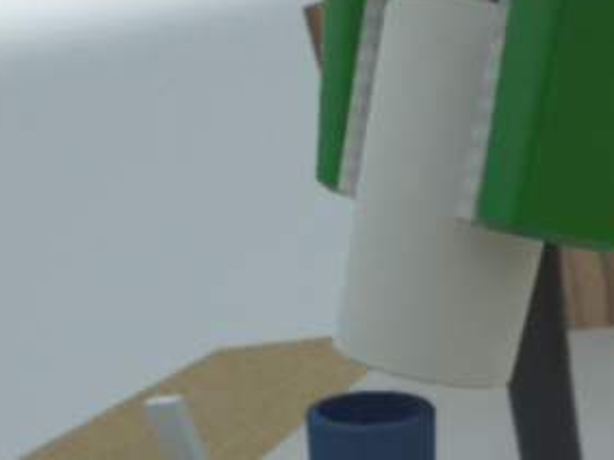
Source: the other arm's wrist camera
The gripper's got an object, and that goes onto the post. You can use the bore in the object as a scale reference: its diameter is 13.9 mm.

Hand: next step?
Tilt the object's rear end 12.2° left, pivoting on its leading end. Move the object 5.3 mm left and 2.7 mm closer to the camera. Then slide it straight on.
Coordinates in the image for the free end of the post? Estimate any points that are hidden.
x=370, y=407
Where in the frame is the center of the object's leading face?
x=421, y=361
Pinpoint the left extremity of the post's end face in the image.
x=305, y=409
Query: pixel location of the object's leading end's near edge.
x=426, y=383
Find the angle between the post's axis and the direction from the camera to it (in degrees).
72.5°
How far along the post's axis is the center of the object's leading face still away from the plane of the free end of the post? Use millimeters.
4.0 mm
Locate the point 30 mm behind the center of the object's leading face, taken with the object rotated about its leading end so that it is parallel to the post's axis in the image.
x=416, y=29
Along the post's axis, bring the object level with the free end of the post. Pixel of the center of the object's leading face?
x=422, y=398
